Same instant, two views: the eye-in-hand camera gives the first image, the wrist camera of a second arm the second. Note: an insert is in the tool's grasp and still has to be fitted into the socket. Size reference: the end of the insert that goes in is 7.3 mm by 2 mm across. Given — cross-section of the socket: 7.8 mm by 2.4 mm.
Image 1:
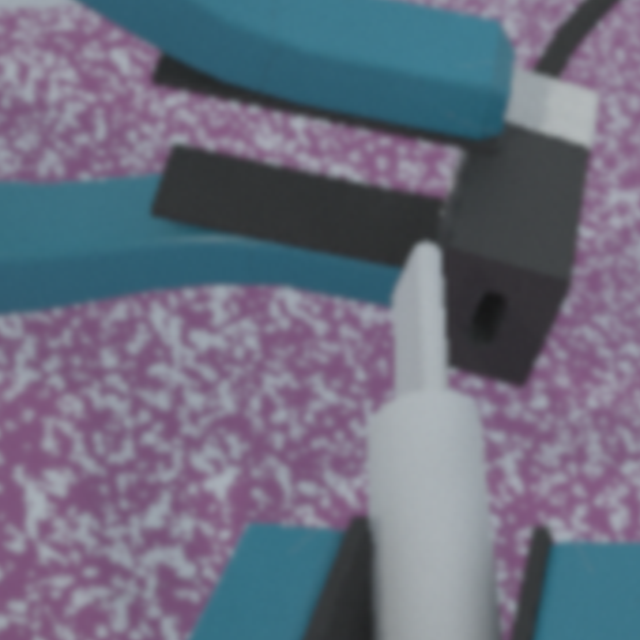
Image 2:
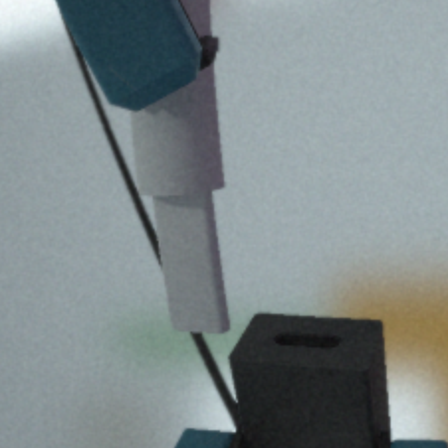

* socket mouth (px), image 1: x=486, y=321
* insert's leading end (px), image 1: x=416, y=272
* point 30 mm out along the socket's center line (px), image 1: x=432, y=626
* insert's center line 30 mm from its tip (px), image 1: x=435, y=606
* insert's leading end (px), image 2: x=200, y=329
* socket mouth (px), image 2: x=307, y=340
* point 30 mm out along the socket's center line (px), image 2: x=283, y=89
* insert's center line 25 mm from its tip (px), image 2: x=172, y=100
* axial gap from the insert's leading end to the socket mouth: 5.0 mm
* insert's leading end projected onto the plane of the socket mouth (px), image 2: x=208, y=367
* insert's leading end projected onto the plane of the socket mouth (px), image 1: x=427, y=226
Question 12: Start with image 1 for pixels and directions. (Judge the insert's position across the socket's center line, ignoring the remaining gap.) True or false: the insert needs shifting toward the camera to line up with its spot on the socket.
False
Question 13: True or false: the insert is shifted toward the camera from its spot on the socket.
True
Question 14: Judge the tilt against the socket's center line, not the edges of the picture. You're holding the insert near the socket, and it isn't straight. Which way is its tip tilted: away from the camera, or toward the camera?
away
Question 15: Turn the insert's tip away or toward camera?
toward
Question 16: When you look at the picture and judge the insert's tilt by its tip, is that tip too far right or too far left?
The tip is too far left.
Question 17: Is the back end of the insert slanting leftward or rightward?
It slants rightward.
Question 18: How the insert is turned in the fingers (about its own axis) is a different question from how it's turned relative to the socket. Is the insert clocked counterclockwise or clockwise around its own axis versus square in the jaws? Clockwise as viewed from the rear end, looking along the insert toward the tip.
clockwise
